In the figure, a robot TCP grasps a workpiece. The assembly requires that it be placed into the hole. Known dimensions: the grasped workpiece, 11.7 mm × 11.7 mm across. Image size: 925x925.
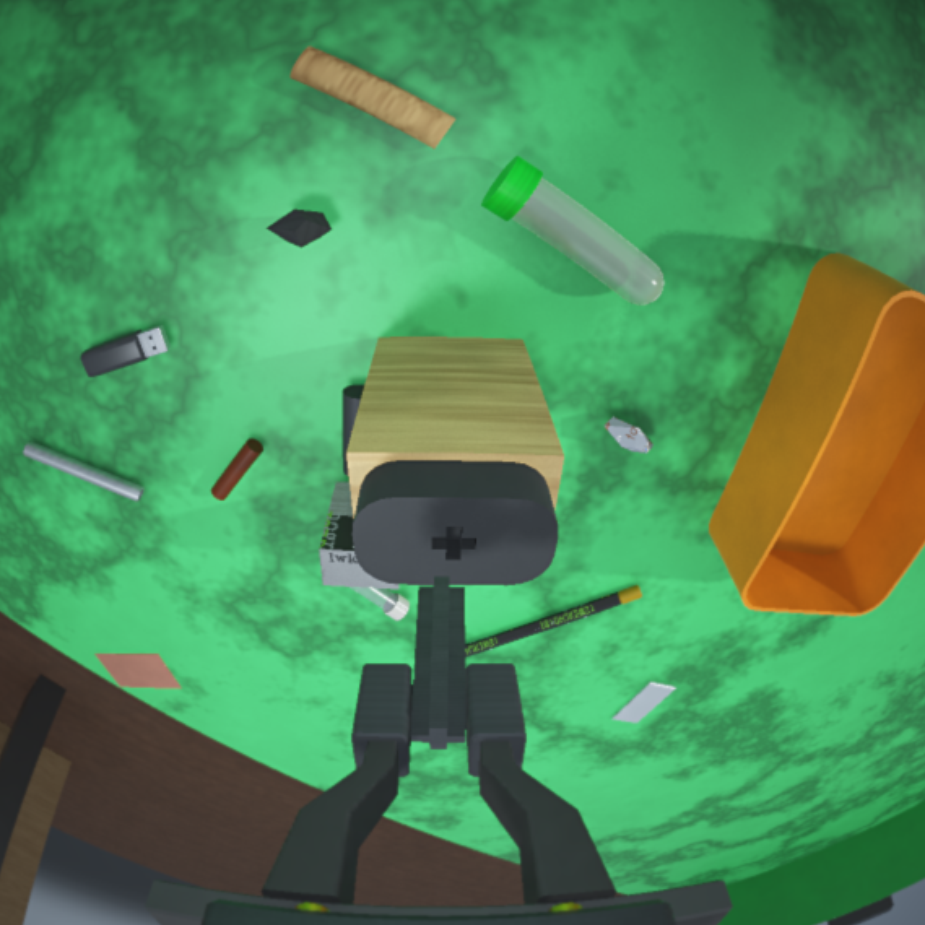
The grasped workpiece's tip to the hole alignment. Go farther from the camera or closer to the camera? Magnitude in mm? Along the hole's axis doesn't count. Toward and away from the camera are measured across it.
Closer, 1.7 mm
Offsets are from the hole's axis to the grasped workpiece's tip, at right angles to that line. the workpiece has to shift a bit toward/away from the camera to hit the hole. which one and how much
toward, 1.7 mm
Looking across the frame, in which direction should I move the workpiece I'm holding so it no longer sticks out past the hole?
To the right.
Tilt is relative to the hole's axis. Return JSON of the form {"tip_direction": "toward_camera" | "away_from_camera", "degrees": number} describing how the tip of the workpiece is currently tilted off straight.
{"tip_direction": "toward_camera", "degrees": 6}
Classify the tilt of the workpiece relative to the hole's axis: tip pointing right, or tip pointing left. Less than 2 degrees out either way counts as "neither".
neither
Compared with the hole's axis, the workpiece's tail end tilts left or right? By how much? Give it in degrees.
Left, 1 degree
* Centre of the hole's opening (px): [453, 543]
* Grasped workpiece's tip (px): [441, 591]
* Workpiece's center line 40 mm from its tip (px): [438, 737]
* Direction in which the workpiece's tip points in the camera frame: [0.02, -0.77, 0.64]
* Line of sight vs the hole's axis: 41 degrees
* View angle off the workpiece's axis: 52 degrees
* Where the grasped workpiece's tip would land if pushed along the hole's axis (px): [441, 548]
